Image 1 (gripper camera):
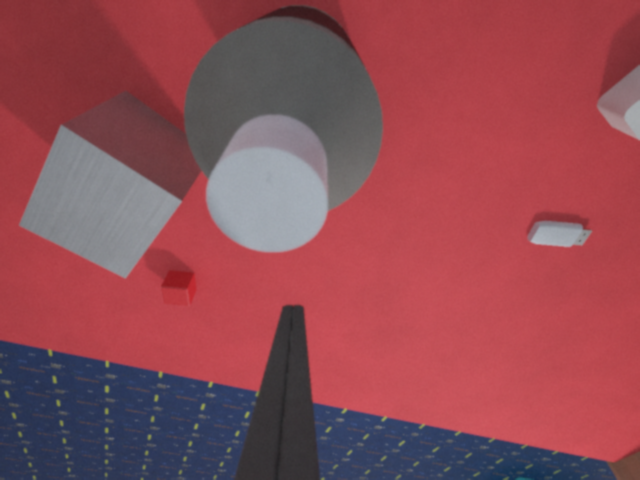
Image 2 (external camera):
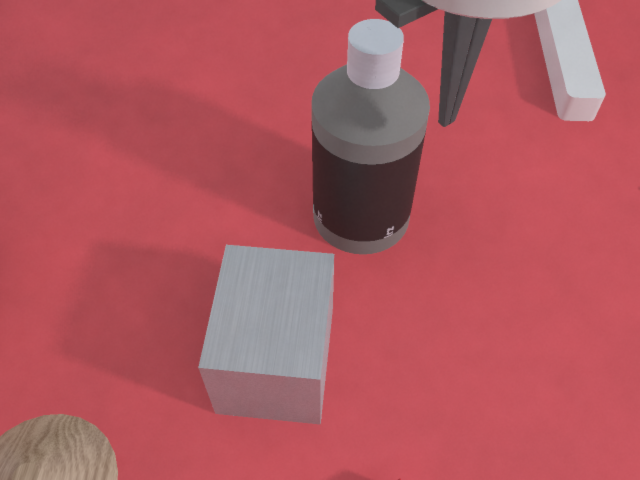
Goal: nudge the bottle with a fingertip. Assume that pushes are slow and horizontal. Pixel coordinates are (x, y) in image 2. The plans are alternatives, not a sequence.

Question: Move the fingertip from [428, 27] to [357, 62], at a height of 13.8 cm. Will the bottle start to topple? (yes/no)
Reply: yes

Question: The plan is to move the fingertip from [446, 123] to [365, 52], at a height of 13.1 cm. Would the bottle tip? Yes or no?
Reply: Yes
